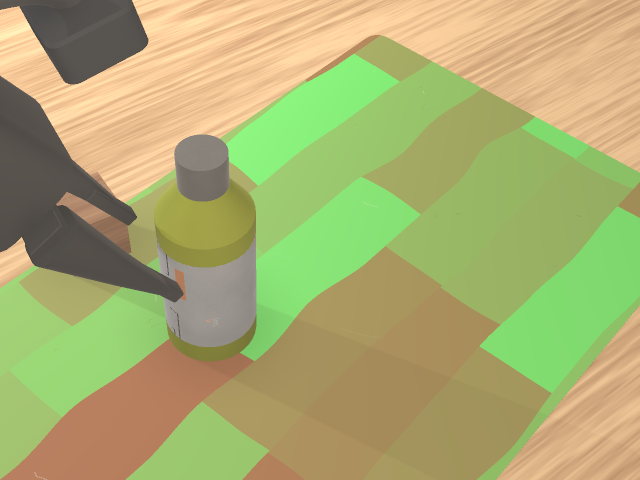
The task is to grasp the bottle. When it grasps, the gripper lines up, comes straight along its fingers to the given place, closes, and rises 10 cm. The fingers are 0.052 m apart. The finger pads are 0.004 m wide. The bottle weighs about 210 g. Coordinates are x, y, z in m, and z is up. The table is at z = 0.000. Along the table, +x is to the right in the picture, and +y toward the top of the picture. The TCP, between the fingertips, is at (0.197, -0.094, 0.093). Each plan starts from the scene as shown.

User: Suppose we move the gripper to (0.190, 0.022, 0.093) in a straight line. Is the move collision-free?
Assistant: No.

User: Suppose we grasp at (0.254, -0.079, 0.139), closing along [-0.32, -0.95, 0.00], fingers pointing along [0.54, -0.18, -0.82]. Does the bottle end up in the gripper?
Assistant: No

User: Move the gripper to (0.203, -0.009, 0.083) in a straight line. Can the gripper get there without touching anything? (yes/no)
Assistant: no
